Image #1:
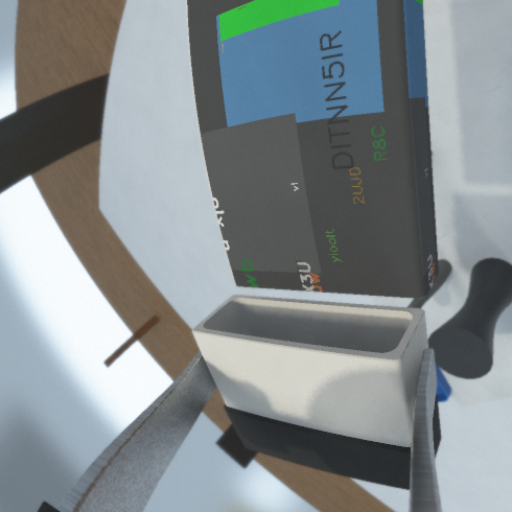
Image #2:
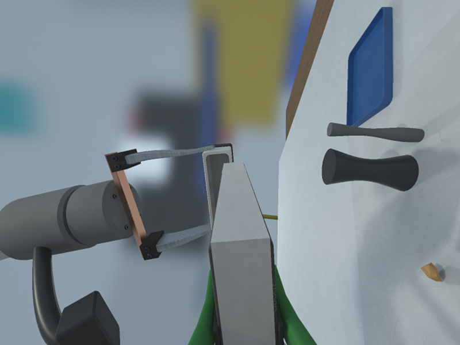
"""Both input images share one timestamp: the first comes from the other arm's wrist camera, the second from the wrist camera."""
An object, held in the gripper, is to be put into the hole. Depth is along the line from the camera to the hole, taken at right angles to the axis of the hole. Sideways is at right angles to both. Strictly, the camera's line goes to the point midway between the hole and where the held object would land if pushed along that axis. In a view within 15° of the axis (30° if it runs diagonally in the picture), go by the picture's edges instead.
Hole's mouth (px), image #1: [296, 320]
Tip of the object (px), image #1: [329, 278]
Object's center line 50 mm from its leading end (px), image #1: [303, 122]
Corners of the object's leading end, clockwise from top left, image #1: [233, 286], [262, 263], [440, 270], [425, 299]
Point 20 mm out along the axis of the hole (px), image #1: [281, 262]
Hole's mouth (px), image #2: [221, 192]
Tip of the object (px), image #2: [236, 200]
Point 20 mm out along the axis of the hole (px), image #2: [220, 199]
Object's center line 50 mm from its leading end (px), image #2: [238, 226]
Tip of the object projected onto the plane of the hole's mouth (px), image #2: [236, 197]
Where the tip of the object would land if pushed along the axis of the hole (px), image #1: [333, 300]

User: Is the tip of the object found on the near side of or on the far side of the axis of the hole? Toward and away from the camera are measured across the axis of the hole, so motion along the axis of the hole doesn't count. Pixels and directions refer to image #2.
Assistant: Far side

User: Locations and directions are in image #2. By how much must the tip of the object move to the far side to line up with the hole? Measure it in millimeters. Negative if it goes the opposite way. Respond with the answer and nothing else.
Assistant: -5

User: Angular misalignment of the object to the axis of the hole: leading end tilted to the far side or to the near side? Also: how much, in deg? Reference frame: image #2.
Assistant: 0°

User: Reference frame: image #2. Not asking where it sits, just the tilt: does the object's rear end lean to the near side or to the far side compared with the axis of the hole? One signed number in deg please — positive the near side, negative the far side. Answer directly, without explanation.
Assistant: 0

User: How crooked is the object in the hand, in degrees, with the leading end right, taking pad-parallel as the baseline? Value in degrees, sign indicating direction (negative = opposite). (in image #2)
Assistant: 0
